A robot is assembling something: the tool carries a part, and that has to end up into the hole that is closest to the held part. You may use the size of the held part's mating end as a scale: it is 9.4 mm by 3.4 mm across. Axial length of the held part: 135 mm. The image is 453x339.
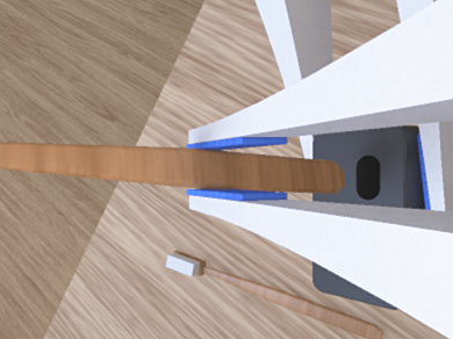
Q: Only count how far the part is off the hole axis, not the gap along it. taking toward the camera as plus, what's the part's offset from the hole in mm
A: -2.1 mm
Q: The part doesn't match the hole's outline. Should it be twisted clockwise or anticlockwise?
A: clockwise
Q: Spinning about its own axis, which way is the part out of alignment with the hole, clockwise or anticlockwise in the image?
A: It's out anticlockwise.
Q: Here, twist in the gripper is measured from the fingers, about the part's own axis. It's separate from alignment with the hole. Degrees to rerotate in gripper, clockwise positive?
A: +10°
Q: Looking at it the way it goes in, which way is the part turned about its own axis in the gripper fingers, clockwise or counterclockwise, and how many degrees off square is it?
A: 10° counterclockwise
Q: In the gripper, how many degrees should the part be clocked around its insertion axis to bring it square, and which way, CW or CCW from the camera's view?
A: 10° CW
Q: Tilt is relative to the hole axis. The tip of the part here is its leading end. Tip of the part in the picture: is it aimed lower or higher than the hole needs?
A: lower
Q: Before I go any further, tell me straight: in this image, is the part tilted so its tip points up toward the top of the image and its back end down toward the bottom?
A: No
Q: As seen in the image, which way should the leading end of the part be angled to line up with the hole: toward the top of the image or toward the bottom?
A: top
